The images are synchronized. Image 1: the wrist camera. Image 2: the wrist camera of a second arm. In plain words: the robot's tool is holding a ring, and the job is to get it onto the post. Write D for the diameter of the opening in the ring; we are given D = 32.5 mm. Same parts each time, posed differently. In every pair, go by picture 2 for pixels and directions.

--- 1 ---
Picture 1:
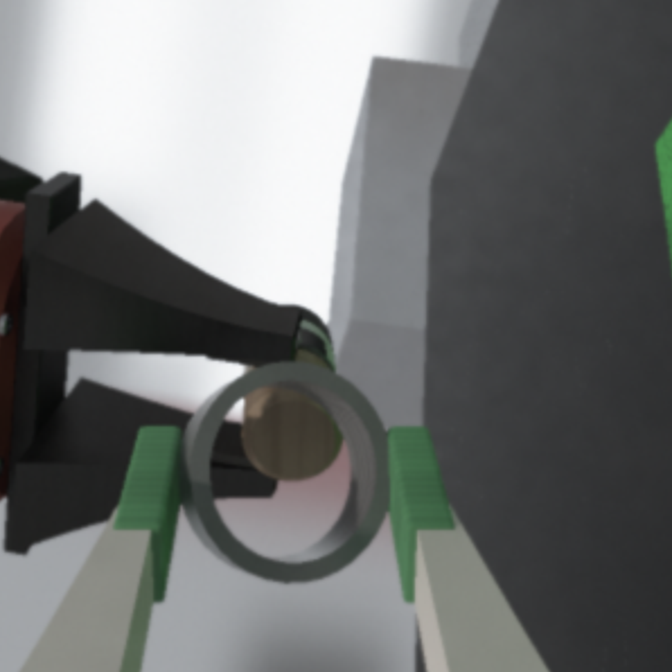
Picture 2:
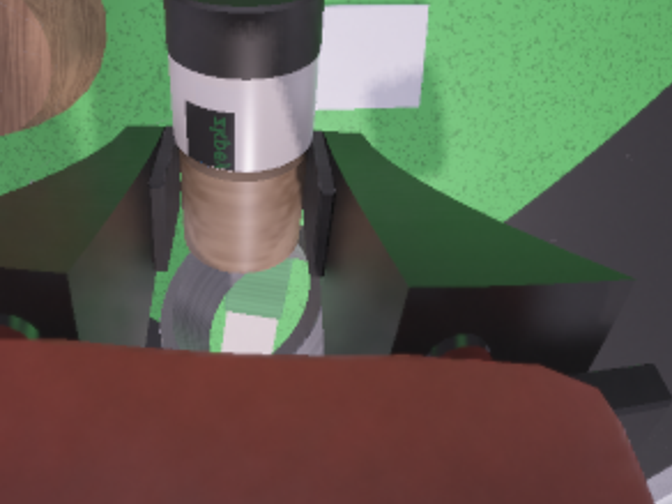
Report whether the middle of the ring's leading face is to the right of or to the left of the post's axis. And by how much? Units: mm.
0.5 mm left
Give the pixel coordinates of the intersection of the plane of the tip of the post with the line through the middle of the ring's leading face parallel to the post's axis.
(238, 253)
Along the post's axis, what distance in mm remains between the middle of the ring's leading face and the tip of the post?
12.5 mm

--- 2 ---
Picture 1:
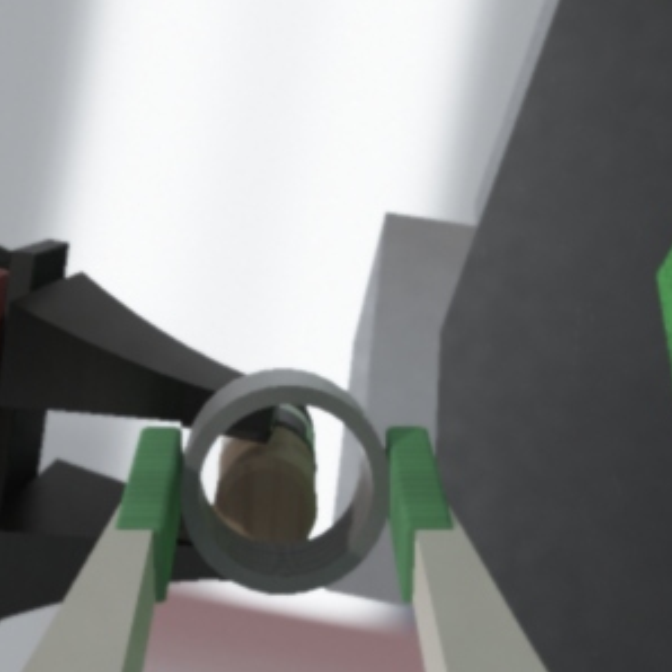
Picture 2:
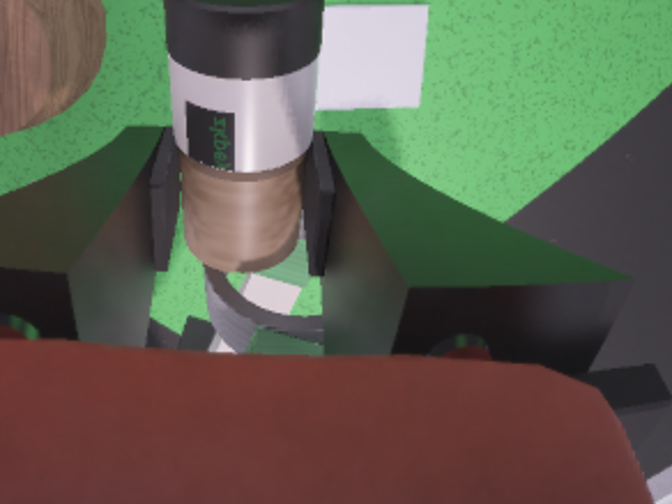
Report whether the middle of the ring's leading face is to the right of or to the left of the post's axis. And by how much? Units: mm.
11.8 mm right
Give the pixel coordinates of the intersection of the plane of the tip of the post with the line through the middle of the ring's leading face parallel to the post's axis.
(302, 233)
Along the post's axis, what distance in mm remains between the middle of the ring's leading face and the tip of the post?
4.4 mm

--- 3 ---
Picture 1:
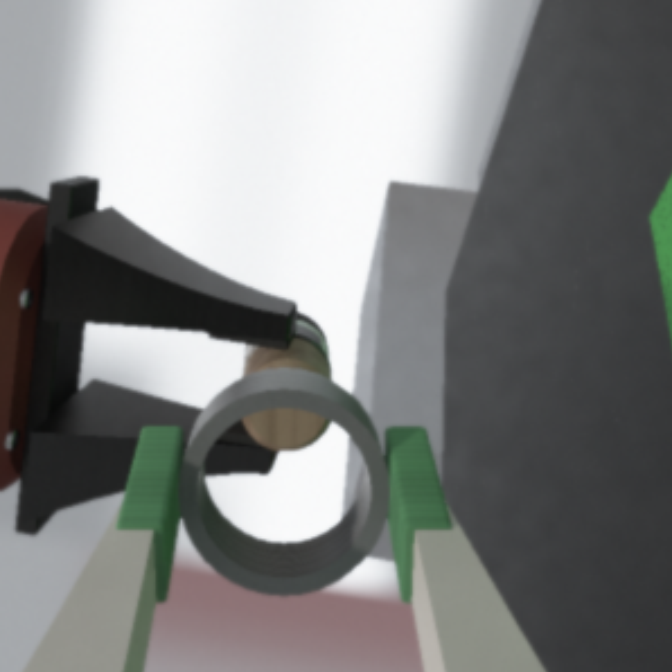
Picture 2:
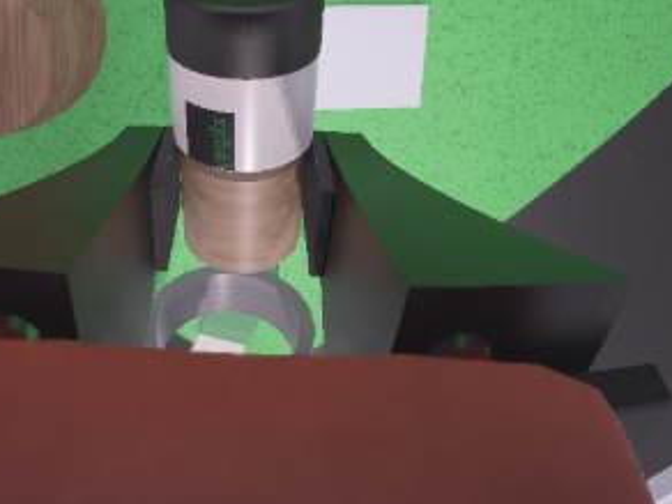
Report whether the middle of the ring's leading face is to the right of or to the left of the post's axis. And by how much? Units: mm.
2.5 mm left
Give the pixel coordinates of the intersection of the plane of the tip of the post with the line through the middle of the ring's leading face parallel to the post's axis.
(228, 239)
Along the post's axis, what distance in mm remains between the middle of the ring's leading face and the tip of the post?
27.5 mm
